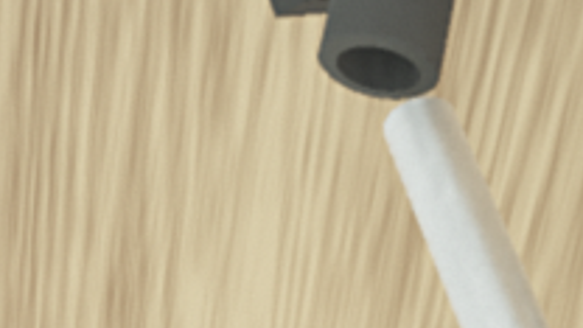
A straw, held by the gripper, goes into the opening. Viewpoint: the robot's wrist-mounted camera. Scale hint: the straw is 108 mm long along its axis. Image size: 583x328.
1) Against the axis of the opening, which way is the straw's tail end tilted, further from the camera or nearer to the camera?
nearer
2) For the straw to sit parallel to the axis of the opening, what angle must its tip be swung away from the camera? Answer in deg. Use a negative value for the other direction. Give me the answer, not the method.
-16.8
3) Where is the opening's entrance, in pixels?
(378, 69)
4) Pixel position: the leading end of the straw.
(419, 123)
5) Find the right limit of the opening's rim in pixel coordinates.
(420, 78)
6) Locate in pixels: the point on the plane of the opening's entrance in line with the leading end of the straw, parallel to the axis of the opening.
(428, 80)
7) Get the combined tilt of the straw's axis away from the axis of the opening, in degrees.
29.1
